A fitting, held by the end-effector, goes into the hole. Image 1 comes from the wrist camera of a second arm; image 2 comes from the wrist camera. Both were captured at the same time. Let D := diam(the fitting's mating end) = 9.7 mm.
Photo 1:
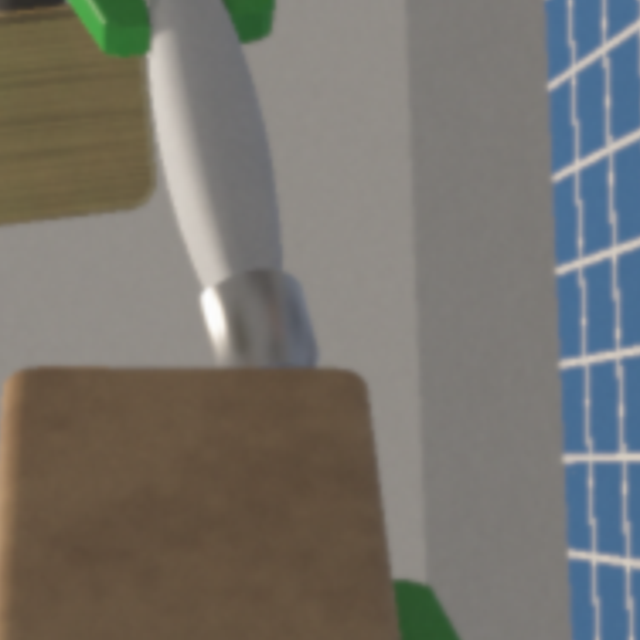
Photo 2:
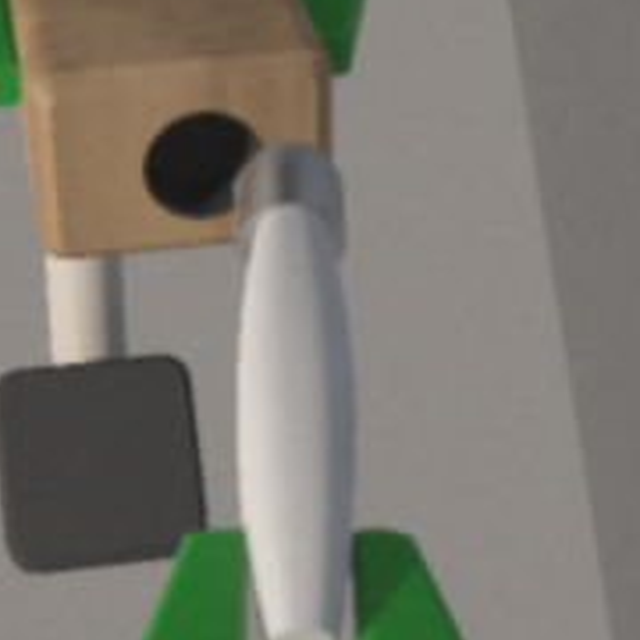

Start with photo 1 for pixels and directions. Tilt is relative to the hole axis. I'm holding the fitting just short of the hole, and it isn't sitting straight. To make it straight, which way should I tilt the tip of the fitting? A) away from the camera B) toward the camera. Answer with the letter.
B

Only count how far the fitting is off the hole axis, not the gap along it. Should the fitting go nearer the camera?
Yes

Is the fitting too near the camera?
No

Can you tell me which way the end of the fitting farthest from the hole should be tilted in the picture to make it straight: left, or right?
Right

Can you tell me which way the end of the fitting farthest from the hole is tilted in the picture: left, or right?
Left

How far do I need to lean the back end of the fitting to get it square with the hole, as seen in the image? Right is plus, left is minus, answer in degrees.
8.5°

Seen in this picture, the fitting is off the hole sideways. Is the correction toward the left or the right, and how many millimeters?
Toward the left, 6.1 mm

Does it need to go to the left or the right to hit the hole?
left
